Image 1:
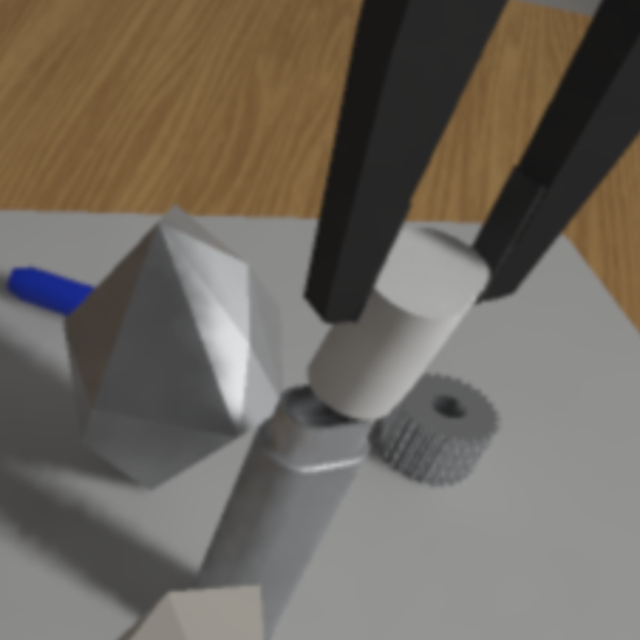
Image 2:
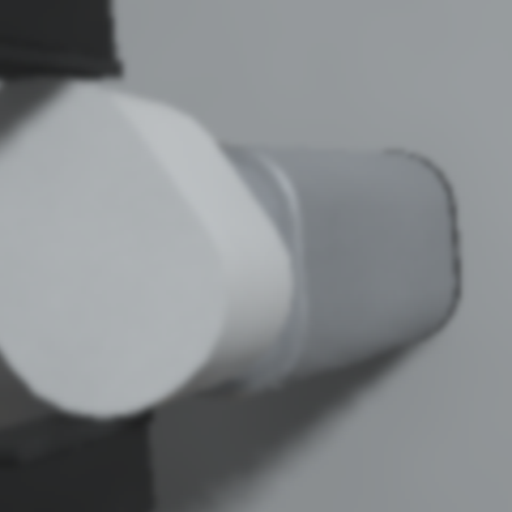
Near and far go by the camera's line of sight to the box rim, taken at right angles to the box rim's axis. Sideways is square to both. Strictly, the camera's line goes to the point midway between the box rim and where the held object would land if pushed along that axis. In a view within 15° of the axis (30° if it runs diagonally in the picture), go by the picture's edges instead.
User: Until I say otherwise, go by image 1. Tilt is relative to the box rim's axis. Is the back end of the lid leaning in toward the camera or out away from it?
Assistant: toward
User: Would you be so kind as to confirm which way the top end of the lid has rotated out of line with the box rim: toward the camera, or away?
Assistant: Toward
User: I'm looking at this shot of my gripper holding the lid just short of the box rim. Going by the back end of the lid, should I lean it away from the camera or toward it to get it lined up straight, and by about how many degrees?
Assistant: Away from the camera, 4°
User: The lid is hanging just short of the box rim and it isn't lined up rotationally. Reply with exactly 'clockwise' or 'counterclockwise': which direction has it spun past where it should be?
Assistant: counterclockwise
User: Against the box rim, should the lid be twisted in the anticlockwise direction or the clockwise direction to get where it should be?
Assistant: clockwise
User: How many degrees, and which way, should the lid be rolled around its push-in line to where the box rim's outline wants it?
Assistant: 31° clockwise.
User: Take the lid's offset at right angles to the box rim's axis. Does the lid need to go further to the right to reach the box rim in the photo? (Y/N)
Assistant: N
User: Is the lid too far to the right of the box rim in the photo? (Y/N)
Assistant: Y
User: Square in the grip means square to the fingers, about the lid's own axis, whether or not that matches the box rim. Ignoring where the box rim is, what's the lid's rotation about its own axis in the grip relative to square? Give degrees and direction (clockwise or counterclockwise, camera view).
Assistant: 31° counterclockwise
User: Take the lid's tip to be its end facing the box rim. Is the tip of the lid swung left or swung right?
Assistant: It's swung left.
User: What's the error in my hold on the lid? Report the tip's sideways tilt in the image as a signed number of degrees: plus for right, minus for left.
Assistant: -5°
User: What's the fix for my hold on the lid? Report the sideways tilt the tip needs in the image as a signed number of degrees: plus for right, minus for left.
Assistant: 5°
